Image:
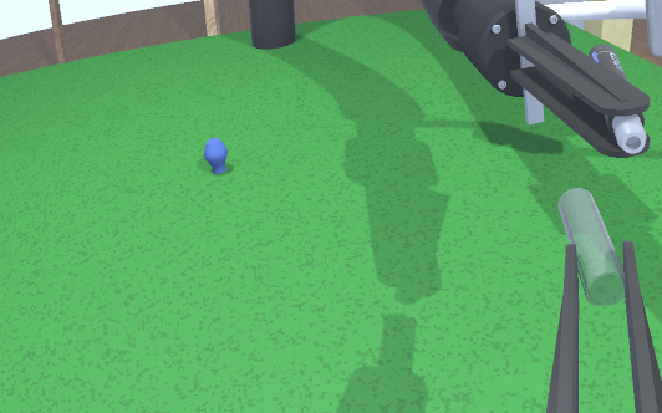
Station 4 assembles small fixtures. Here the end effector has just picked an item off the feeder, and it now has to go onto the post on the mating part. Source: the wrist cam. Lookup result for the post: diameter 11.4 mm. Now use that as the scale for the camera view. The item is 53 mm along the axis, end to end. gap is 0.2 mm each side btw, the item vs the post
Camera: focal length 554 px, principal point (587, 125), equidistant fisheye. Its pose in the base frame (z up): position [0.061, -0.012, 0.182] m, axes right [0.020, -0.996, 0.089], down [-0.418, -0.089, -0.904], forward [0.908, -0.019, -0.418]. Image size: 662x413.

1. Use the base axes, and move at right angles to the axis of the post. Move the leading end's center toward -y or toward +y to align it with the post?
-y
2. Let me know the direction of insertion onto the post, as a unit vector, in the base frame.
[0.99, 0.10, -0.02]
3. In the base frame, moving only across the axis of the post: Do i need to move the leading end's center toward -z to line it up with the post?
No
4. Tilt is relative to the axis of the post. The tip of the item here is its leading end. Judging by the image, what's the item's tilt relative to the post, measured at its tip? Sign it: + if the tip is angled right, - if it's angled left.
-7°
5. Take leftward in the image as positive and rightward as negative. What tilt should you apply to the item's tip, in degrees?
-7°
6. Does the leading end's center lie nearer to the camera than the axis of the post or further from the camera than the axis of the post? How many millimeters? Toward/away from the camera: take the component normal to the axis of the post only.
Further, 18.2 mm
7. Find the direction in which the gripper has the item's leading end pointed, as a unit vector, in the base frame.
[0.97, 0.22, -0.04]
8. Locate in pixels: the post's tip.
(633, 143)
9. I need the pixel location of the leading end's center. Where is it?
(575, 202)
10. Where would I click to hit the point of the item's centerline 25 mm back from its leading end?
(589, 239)
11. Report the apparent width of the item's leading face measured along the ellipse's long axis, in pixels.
36 px
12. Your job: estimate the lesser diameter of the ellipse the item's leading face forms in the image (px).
30 px
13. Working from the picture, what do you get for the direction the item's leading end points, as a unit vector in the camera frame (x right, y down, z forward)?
[-0.20, -0.39, 0.90]
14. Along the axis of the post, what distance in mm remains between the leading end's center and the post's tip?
3.1 mm
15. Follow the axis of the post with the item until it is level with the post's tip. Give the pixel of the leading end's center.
(575, 198)
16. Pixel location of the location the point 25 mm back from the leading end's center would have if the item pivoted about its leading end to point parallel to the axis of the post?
(580, 240)
